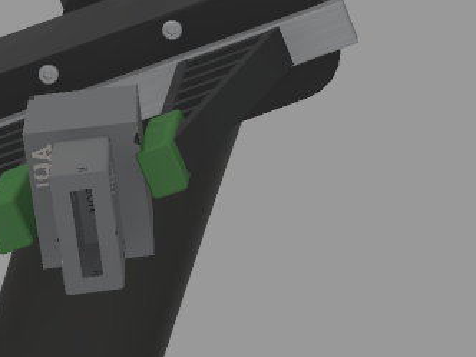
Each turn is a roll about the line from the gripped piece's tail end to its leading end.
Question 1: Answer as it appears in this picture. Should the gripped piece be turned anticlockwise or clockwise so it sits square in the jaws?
Anticlockwise
